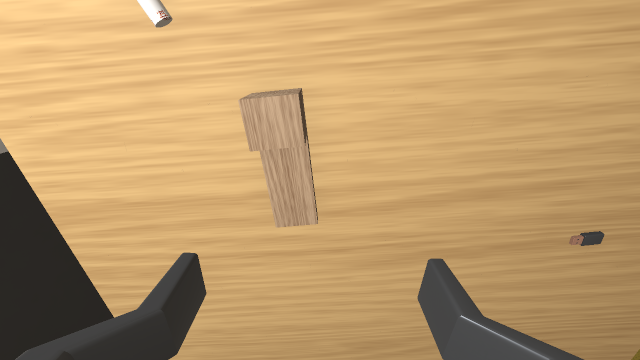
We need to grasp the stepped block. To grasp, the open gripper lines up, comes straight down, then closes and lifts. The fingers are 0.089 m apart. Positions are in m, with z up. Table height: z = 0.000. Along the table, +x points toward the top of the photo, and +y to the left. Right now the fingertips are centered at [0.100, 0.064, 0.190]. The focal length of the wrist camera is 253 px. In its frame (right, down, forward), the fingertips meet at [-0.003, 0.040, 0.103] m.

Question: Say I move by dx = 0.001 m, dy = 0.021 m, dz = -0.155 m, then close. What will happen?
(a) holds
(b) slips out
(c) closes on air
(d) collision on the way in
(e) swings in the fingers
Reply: a

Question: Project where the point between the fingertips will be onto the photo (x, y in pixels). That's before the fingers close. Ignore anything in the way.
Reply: [294, 149]
